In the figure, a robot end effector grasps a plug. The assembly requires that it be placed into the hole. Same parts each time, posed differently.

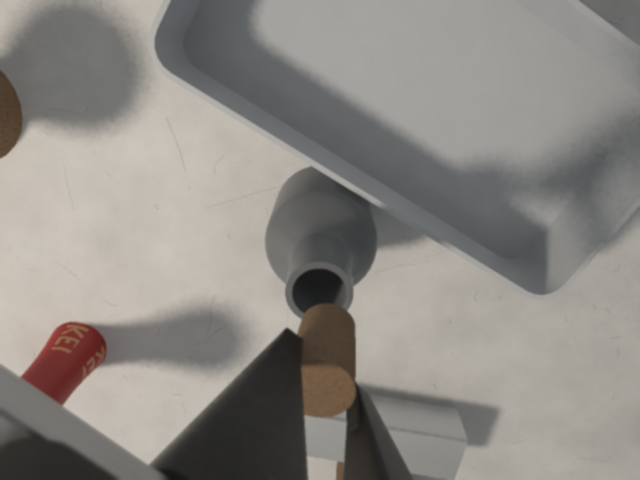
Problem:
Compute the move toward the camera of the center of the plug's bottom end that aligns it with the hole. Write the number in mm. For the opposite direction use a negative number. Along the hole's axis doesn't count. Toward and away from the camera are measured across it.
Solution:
2.1

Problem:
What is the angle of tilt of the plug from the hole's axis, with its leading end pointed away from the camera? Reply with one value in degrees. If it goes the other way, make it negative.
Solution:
-6

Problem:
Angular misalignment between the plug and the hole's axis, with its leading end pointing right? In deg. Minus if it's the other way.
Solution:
5

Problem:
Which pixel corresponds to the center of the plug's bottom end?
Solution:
[328, 326]

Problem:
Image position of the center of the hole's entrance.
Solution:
[319, 293]

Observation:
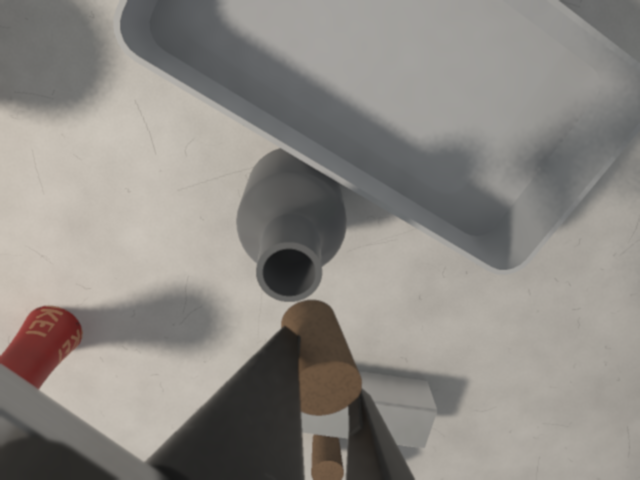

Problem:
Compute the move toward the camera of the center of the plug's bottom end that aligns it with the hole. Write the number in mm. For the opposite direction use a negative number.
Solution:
3.2

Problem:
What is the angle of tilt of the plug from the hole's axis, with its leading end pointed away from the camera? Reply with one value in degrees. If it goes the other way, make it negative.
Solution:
-8

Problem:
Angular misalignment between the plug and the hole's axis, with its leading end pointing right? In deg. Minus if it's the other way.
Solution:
-9

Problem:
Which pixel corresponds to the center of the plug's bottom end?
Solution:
[308, 321]

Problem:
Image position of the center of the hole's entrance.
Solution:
[289, 272]

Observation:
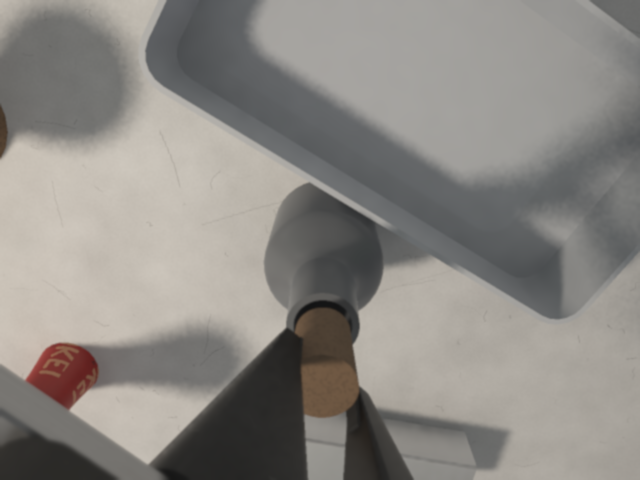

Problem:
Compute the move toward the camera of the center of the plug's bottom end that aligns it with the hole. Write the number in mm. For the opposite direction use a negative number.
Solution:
0.1

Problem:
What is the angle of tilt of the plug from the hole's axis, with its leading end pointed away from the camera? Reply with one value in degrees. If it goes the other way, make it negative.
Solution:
0

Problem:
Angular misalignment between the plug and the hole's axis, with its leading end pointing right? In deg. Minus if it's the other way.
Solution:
0

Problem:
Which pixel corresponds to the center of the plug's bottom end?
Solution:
[322, 332]

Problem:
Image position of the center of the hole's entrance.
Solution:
[322, 326]

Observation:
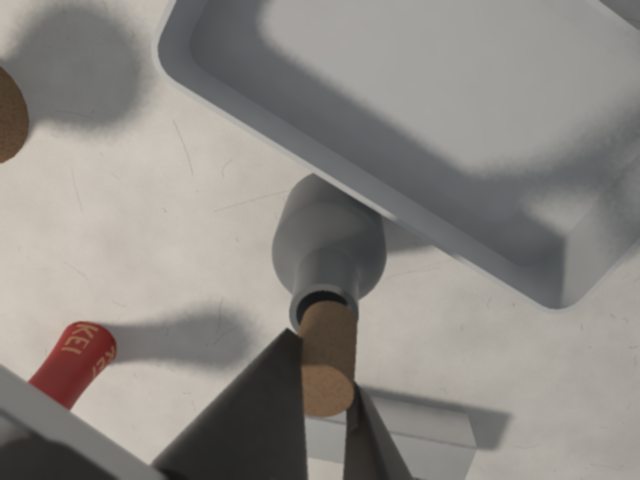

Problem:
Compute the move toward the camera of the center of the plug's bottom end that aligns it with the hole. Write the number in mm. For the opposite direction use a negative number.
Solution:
-4.9

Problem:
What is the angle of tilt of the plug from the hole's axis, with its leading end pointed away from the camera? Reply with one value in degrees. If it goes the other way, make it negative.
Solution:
-7

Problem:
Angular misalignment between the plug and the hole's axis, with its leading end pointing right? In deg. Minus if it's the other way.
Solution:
5

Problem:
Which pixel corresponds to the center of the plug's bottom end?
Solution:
[330, 323]

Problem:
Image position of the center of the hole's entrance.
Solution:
[323, 315]

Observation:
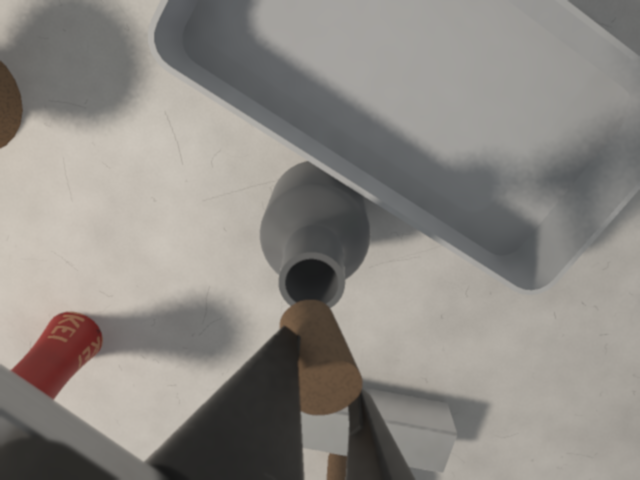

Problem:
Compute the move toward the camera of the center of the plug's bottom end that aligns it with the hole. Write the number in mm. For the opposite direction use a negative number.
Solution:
1.8

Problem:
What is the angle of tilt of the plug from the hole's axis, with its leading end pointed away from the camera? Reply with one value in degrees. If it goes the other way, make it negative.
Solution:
-9

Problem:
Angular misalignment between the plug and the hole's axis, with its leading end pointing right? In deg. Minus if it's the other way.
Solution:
-13

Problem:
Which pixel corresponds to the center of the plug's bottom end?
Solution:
[306, 322]

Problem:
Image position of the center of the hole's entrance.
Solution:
[311, 283]
